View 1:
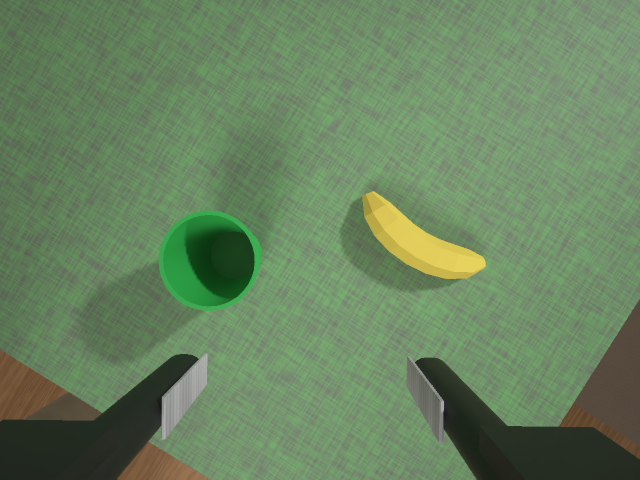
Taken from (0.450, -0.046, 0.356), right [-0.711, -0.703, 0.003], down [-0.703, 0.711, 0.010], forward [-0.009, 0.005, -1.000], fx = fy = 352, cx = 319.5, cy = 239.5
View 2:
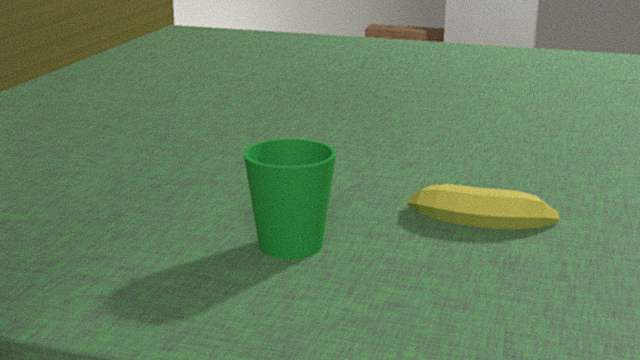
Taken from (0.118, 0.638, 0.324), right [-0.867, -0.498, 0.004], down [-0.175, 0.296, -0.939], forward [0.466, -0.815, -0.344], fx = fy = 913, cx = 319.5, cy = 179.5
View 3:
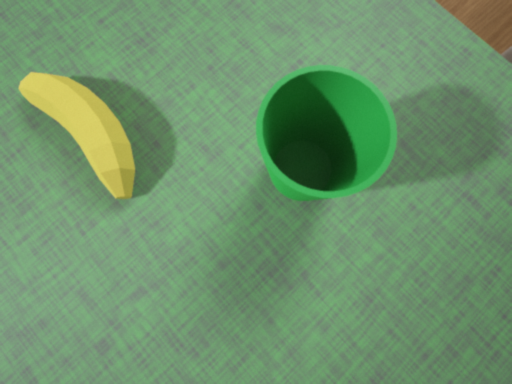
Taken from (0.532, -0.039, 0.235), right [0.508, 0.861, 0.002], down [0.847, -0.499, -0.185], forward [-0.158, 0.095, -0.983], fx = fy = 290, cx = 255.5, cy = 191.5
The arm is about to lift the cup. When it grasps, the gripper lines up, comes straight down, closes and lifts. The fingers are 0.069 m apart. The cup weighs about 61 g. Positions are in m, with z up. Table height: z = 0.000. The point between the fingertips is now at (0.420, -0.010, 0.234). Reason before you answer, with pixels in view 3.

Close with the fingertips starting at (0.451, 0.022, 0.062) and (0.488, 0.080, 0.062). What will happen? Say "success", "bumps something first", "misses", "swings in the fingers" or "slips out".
Open fingertips: (272, 88) and (378, 92)
Their height above the table: 0.062 m
Way in: clear.
The fingers overlap it by 0.023 m from their tips.
They meet a corner or a slope.
That's too steep for friction to hold.
Answer: slips out
